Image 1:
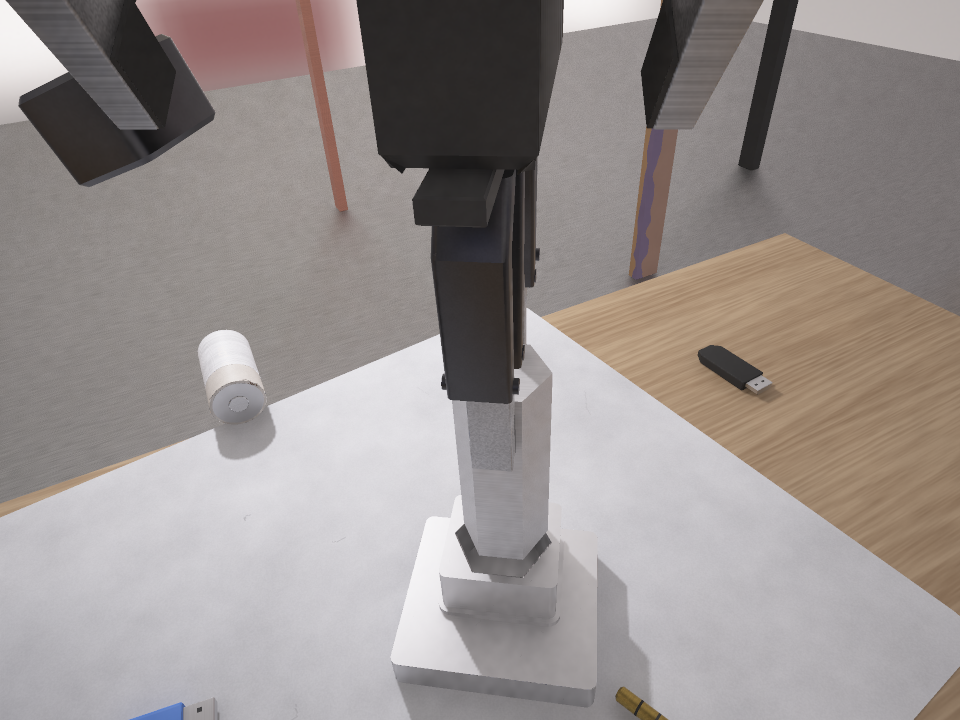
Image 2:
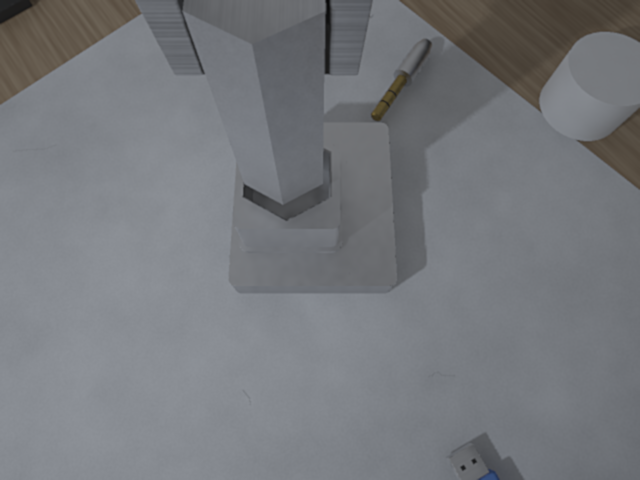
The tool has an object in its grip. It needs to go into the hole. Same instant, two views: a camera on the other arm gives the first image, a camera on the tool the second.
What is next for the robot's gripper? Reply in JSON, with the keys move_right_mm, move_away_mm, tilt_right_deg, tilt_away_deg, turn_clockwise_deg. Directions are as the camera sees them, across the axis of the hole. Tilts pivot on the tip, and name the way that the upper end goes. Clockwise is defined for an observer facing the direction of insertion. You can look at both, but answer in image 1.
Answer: {"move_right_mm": -1.3, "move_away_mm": -0.9, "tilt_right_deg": 0, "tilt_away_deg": 0, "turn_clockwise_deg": 0}
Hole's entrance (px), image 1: (502, 538)
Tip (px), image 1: (505, 526)
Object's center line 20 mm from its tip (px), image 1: (504, 495)
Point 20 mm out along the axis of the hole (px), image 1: (501, 508)
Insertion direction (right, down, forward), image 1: [0.04, 0.79, 0.61]
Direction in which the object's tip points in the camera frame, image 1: [0.05, 0.79, 0.61]
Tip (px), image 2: (284, 163)
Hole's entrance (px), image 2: (287, 174)
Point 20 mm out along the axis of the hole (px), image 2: (284, 149)
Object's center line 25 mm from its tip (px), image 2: (278, 129)
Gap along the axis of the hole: 7 mm
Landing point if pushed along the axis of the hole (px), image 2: (285, 171)
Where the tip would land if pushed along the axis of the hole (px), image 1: (505, 536)
